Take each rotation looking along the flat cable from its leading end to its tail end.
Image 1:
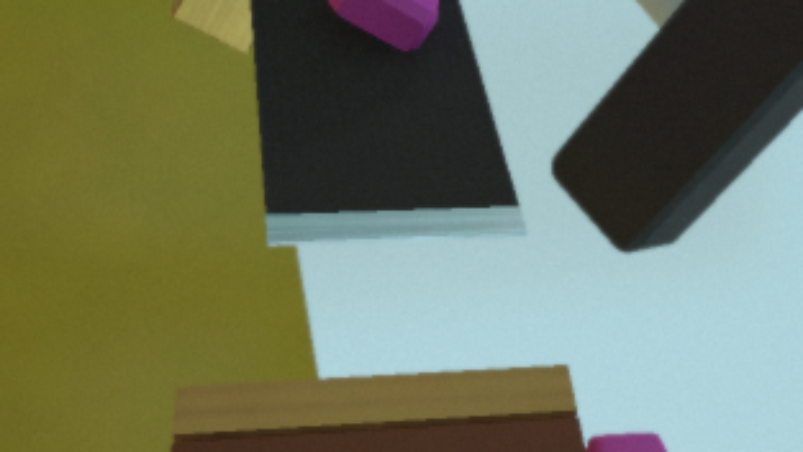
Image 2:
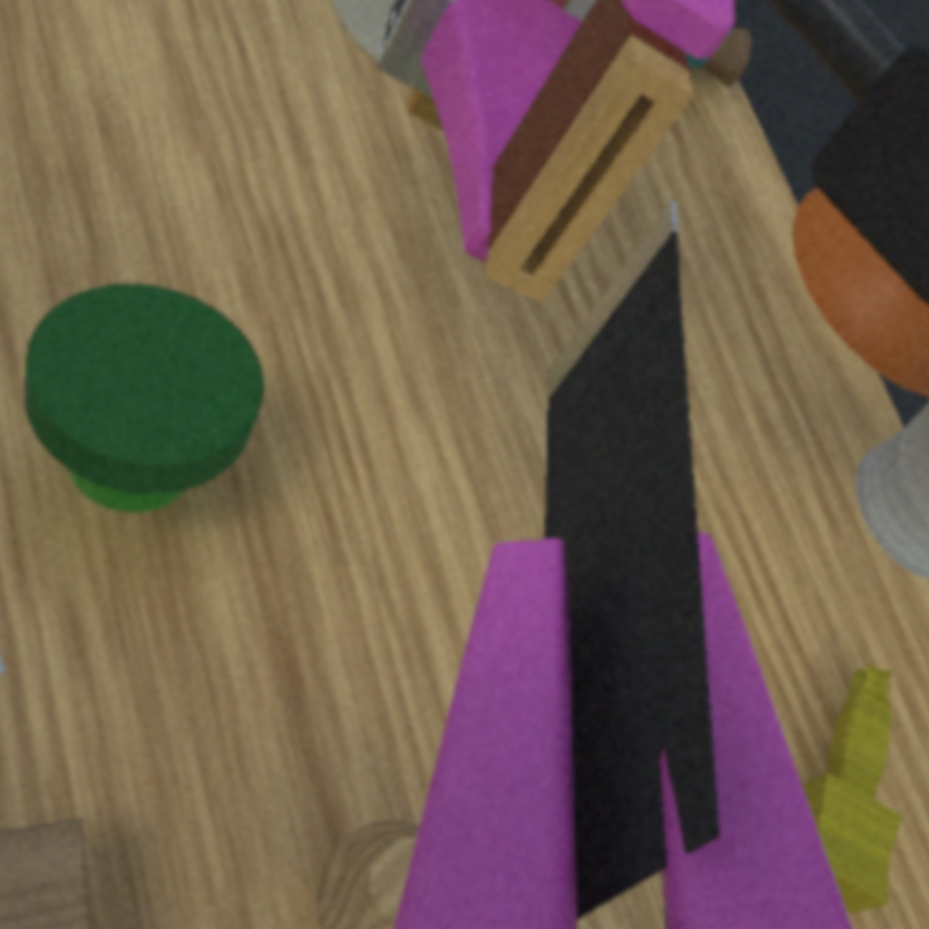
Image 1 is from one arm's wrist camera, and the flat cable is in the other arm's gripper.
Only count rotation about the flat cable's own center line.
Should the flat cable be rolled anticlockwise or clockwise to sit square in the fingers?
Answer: Clockwise
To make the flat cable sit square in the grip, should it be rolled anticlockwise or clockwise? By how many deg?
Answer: Clockwise, 30°
